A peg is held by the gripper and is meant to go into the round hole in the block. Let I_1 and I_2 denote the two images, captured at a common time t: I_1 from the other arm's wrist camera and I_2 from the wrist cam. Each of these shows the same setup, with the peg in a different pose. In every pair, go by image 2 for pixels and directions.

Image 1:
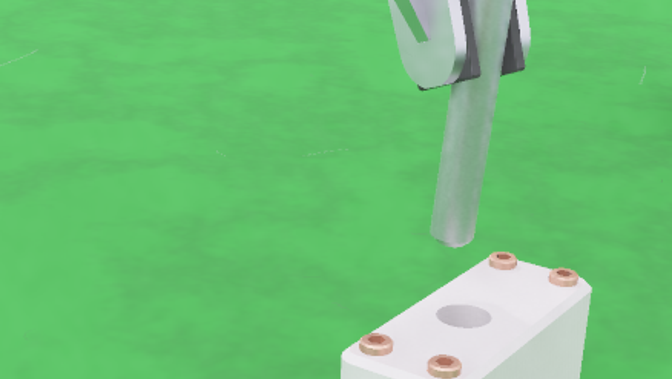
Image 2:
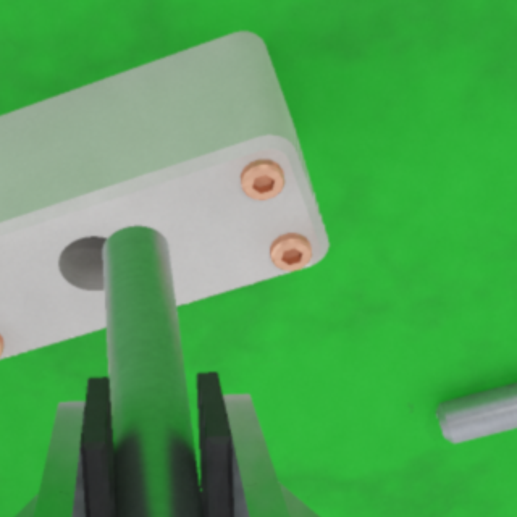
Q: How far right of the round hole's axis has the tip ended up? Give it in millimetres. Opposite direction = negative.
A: 5.6
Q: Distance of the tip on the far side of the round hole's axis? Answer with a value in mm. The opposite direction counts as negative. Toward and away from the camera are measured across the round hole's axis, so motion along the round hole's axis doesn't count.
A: -12.0
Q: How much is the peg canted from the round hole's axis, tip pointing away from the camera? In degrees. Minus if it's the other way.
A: -4
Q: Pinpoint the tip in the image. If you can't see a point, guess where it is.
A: (135, 242)
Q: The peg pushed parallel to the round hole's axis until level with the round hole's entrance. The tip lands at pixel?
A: (133, 197)
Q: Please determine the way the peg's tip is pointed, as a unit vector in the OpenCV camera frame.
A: [-0.05, -0.61, 0.79]

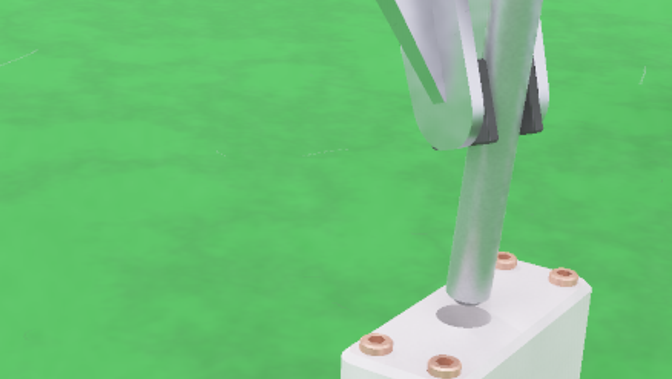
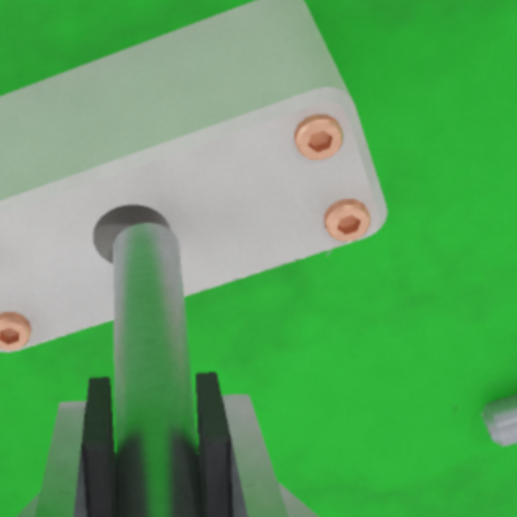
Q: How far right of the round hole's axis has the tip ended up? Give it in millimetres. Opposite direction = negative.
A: 1.8
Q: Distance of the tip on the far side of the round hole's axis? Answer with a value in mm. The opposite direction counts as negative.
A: -1.3
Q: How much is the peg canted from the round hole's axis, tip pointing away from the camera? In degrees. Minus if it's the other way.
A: -7
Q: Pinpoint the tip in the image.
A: (145, 239)
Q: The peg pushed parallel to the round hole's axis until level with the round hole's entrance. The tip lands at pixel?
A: (145, 227)
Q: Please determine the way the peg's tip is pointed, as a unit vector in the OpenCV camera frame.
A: [-0.02, -0.62, 0.79]

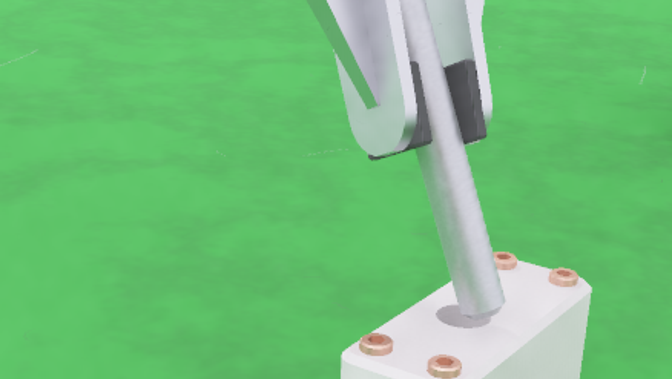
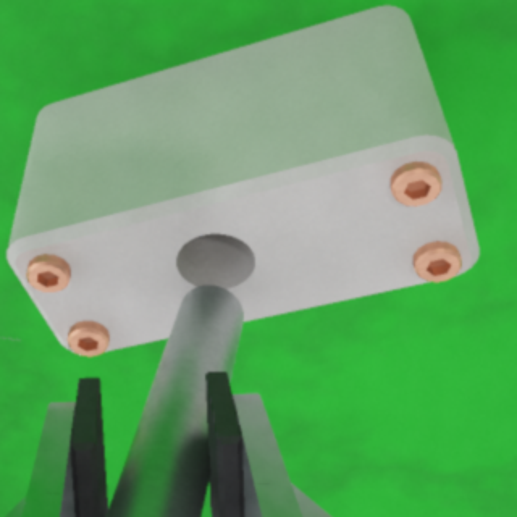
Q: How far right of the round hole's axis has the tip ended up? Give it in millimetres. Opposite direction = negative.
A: -0.5
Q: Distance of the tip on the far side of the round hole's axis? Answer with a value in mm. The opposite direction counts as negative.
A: 5.9
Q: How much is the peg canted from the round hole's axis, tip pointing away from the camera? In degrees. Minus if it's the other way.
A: 20
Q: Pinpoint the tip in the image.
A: (213, 308)
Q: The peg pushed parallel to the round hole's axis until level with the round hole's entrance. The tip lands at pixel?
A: (212, 293)
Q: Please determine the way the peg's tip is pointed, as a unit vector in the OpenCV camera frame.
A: [0.22, -0.32, 0.92]

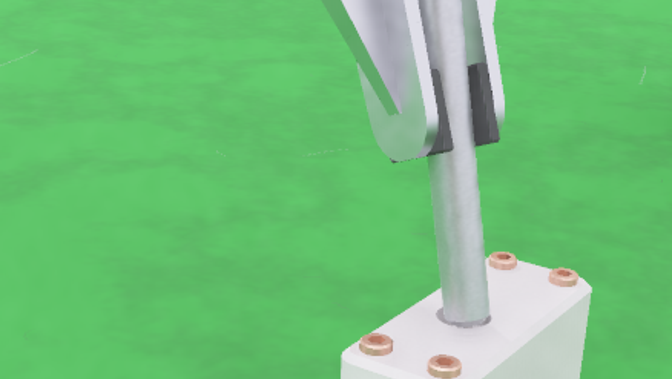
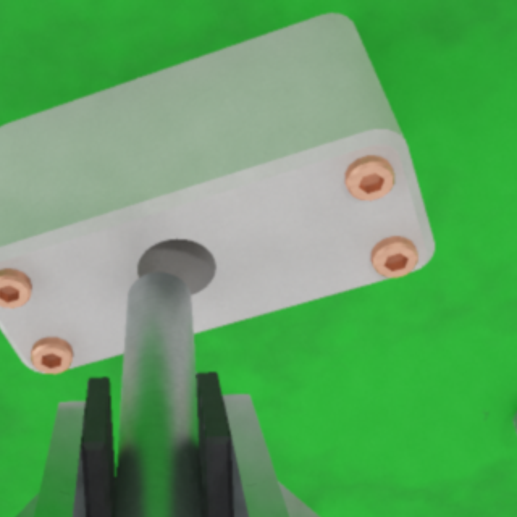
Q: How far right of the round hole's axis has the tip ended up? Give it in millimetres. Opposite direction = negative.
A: -2.5
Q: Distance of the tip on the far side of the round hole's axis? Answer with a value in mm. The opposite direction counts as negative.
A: 3.7
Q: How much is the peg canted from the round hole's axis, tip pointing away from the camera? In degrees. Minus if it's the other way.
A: 13
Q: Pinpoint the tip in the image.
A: (159, 294)
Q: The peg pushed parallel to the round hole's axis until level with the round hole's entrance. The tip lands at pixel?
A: (159, 290)
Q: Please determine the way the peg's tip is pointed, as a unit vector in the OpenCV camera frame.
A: [0.04, -0.38, 0.93]
